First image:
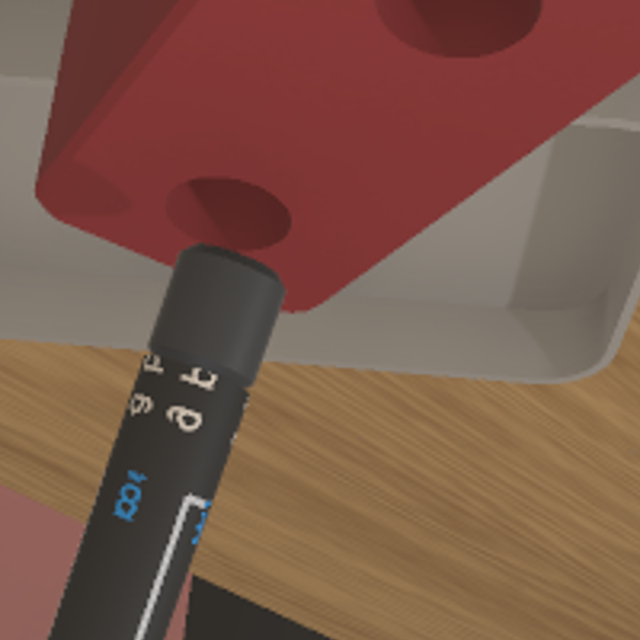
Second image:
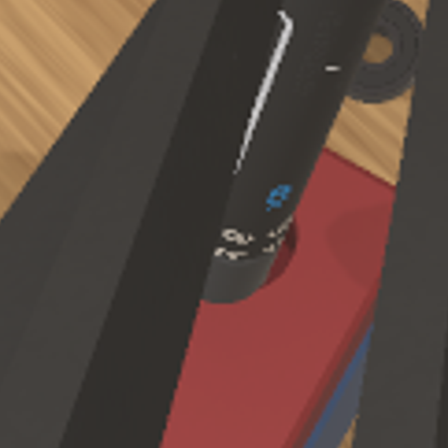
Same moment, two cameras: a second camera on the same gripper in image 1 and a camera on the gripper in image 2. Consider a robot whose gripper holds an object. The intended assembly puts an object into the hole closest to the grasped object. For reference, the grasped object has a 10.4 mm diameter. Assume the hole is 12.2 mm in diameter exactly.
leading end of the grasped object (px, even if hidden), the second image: [220, 262]
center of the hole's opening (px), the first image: [227, 215]
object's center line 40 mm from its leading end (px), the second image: [302, 58]
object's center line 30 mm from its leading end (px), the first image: [128, 574]
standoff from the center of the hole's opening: 7.1 mm
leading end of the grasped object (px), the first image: [236, 262]
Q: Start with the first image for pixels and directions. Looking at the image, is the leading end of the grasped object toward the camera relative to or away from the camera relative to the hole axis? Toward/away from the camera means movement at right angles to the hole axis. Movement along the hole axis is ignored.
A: toward
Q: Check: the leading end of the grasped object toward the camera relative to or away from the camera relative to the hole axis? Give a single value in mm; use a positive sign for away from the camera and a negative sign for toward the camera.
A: -4.3
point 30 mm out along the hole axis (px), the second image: [236, 174]
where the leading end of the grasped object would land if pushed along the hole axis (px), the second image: [222, 274]
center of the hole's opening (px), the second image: [243, 236]
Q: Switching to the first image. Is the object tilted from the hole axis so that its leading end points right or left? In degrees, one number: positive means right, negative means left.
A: 10
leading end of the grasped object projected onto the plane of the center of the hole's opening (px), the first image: [248, 193]
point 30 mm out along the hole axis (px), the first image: [176, 510]
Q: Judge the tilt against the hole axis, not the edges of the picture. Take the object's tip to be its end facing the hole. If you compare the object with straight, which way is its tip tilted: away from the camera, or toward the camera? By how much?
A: Toward the camera, 18 degrees
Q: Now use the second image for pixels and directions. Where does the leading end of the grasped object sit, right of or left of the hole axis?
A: left
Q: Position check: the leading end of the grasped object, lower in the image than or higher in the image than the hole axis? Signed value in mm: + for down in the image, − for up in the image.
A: 4.2
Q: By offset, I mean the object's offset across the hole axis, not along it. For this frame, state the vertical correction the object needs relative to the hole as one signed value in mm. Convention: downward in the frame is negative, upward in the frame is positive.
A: +4.2 mm
